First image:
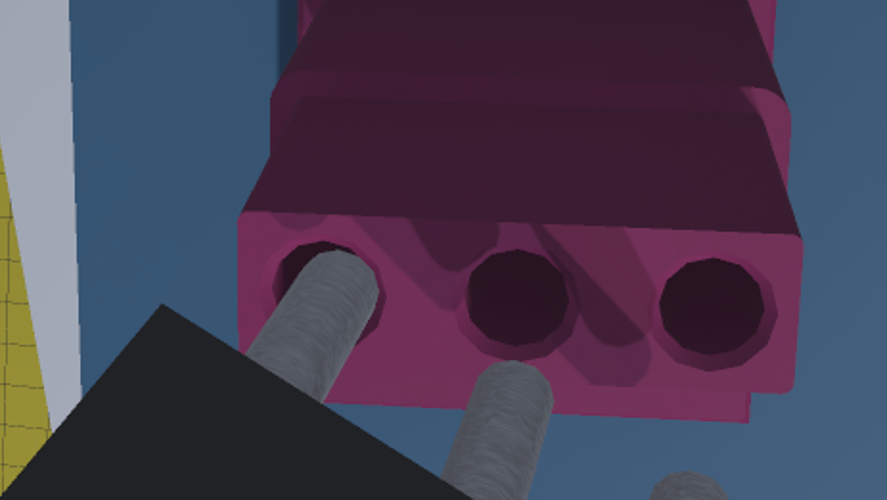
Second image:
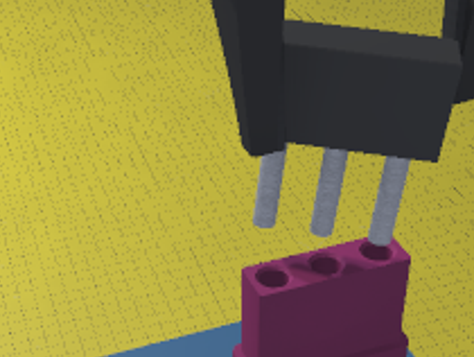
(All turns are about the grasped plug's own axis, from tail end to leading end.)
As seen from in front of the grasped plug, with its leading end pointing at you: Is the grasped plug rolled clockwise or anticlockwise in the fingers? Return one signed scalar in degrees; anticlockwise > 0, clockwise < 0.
29
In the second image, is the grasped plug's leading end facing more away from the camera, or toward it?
away
